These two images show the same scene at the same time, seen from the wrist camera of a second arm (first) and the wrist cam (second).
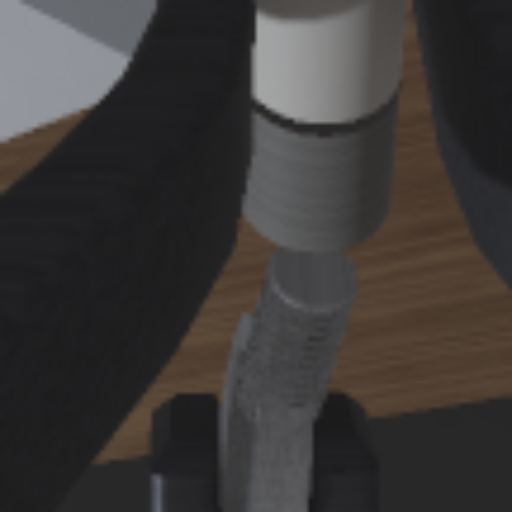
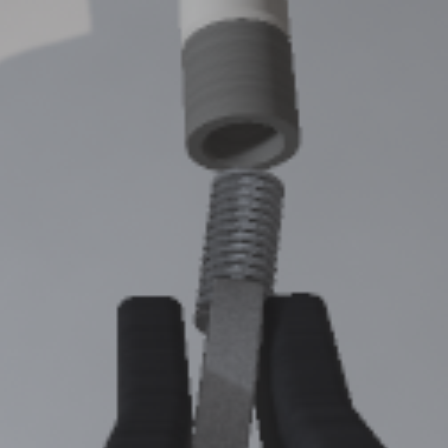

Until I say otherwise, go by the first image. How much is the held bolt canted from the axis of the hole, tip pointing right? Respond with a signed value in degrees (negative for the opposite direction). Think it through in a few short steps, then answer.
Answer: Tip at (314, 271)
30 mm back along its center line: (252, 487)
If it were straight, that would be at (303, 494)
The difference has a component of 52.0 px left
At about 10.67 px/mm, that's 52.0 / 10.67 = 4.9 mm
Its tail end leans asin(4.9 / 30) = 9° that way, so its tip points right
=> 9
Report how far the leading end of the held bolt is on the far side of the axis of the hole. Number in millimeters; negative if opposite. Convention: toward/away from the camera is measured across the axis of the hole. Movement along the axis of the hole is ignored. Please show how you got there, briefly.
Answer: The first image: tip at (314, 271), hole at (315, 193)
The second image: tip at (248, 184), hole at (243, 144)
Let g be the gap along the axis, d the offset away from the first image's camera, and s the offset to the right in the first image
s ≈ 0.2 mm
In the first image it looks 6.4 mm out along the axis: 0.69 g - 0.72 d = 6.4
In the second image it looks 4.3 mm out along the axis: 0.85 g + 0.52 d + 0.01 s = 4.3
Solving: g = 6.6 mm, d = -2.5 mm
=> -2.5
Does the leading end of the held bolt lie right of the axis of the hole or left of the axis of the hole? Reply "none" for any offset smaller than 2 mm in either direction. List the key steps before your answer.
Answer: Tip at (314, 271), hole at (315, 193)
Gap along the axis ≈ 6.5 mm
Pushed straight in, it lands at (316, 216)
Its miss has a component of 2.8 px right
Scale that way ≈ 11.99 px/mm
Offset = 2.8 / 11.99 = 0.2 mm
=> none
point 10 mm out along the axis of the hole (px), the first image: (311, 276)
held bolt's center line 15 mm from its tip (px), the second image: (233, 311)
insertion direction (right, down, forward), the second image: [-0.04, -0.87, 0.49]
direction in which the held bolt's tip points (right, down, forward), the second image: [0.12, -0.87, 0.48]
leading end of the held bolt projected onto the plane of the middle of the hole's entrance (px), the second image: (244, 132)
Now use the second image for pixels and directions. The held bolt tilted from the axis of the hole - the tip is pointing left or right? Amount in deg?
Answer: 9° right
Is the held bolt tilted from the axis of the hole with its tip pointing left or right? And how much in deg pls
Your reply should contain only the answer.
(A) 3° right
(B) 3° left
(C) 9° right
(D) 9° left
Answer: C
